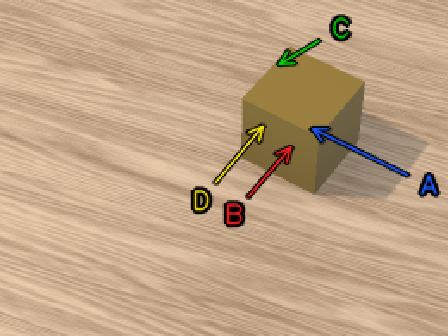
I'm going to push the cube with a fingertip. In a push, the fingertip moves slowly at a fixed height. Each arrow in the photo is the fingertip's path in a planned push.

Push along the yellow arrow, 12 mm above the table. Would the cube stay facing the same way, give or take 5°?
No
